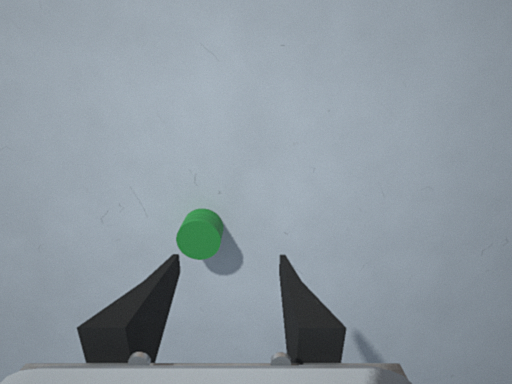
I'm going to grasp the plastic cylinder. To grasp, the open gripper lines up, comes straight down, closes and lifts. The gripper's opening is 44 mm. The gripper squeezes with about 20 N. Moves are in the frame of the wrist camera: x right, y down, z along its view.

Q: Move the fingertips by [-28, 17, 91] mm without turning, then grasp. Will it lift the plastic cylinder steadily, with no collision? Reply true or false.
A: false

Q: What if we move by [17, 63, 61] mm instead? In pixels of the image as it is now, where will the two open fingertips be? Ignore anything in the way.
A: [230, 335] and [297, 335]

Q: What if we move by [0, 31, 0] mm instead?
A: [179, 333] and [279, 333]
